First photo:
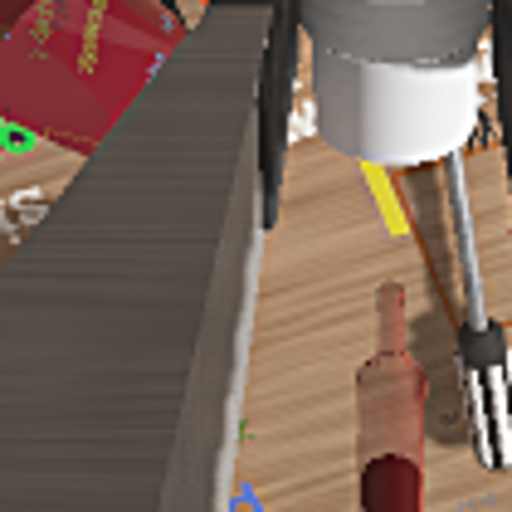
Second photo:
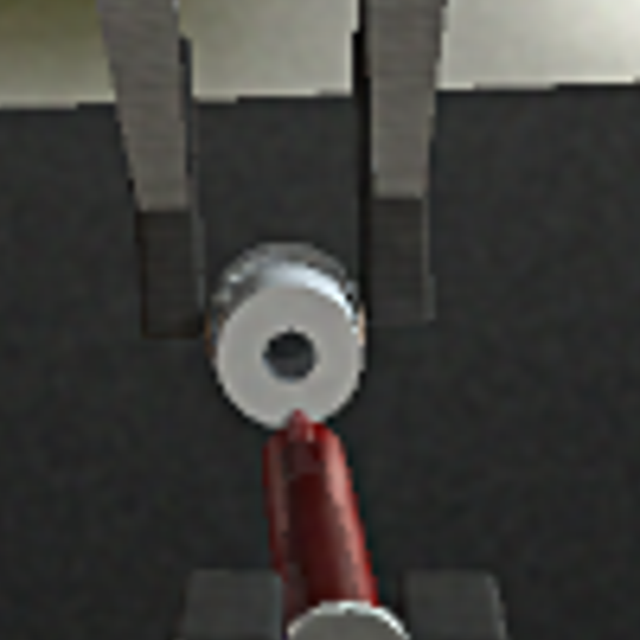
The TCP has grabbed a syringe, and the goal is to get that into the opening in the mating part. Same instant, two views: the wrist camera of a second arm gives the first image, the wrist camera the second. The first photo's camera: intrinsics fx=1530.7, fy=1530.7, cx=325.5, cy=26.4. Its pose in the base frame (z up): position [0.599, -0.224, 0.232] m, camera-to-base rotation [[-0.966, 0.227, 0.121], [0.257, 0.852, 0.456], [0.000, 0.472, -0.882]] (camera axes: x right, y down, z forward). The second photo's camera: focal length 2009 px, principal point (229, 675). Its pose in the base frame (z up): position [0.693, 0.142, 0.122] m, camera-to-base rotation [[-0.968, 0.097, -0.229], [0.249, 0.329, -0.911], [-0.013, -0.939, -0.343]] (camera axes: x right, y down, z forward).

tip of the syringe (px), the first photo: (391, 288)
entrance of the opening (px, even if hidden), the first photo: (394, 117)
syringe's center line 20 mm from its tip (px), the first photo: (391, 396)
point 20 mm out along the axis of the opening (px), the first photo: (393, 242)
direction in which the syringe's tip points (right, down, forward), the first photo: [-0.02, -0.86, -0.51]
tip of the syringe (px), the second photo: (297, 423)
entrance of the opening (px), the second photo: (289, 357)
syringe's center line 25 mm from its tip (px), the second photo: (306, 482)
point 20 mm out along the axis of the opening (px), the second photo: (295, 394)
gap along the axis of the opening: 29.1 mm
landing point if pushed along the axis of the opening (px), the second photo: (288, 367)
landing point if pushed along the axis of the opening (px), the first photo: (391, 110)
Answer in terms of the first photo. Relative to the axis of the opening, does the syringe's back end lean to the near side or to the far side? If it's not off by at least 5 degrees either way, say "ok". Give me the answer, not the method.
ok
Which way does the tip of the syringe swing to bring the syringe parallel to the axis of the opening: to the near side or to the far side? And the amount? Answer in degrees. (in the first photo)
0 degrees
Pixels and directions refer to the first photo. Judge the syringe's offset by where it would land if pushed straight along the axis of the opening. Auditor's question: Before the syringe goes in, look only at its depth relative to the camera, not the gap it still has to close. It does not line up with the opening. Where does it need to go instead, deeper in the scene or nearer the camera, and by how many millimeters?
Nearer the camera, 1.4 mm
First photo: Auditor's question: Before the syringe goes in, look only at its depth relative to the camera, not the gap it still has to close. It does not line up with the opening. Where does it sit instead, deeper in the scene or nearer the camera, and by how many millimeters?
Deeper in the scene, 1.4 mm
